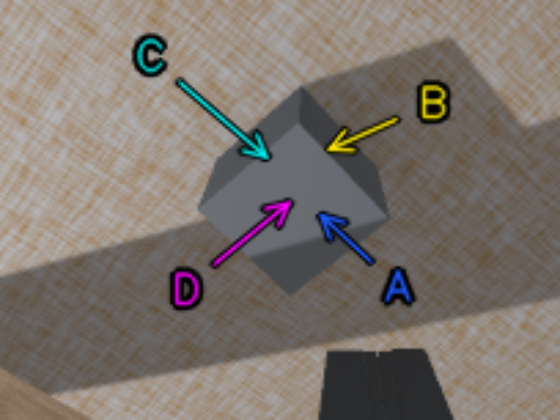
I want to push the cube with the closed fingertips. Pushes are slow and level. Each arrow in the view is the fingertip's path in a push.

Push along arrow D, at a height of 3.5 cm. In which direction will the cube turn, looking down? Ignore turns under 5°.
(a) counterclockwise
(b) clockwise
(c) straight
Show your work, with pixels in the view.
The push goes from (214, 264) to (288, 203).
In the view, it goes mostly right.
The center of mass is at (295, 186). Projected to the push's height, it's at (295, 197).
The push's line passes through the center of mass.
Pushing right, through the center of mass, slides it with almost no turn.
Answer: c
